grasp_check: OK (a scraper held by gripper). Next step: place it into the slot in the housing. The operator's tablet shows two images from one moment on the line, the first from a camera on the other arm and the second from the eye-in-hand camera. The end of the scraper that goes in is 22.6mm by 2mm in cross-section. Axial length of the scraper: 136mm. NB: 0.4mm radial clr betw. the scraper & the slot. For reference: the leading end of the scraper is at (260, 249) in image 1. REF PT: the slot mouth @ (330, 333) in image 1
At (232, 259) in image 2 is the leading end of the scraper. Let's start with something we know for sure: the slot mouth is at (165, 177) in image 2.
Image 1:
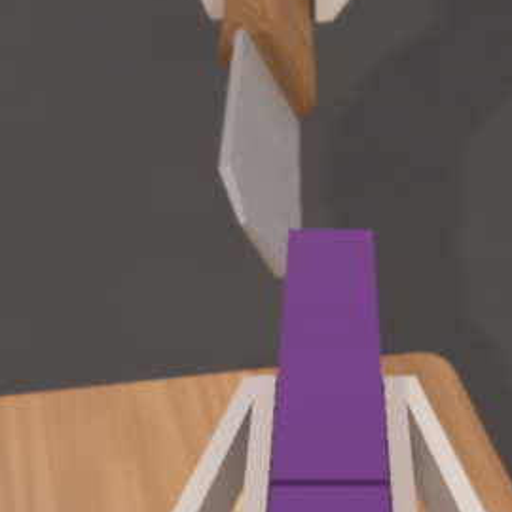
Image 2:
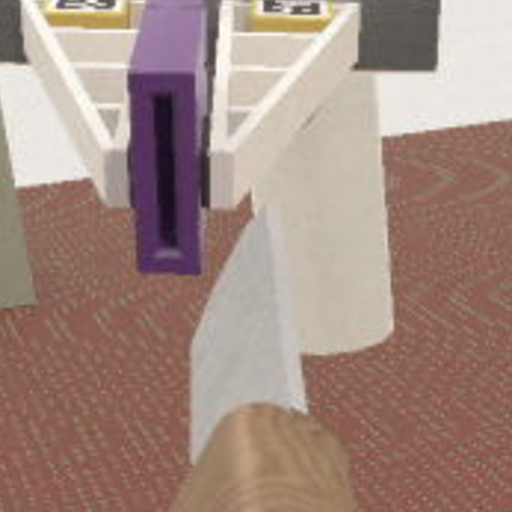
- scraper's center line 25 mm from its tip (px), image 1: (263, 176)
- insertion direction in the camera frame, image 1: [0.04, 0.59, -0.80]
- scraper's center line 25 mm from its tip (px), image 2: (236, 327)
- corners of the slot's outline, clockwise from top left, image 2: (152, 97), (171, 98), (177, 252), (159, 251)
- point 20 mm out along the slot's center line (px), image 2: (158, 219)
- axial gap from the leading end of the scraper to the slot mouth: 27 mm
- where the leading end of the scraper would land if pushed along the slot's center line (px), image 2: (234, 199)
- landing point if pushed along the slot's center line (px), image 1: (249, 353)
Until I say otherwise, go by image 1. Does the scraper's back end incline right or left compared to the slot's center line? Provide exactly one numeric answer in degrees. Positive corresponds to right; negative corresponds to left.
-2
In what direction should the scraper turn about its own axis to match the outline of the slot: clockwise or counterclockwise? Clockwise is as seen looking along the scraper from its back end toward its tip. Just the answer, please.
counterclockwise
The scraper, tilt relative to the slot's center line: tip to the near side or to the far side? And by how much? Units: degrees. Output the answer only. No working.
0°
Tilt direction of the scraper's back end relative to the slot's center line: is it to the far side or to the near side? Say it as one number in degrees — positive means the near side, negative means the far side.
0
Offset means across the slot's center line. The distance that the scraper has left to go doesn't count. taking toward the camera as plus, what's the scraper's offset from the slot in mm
-4 mm
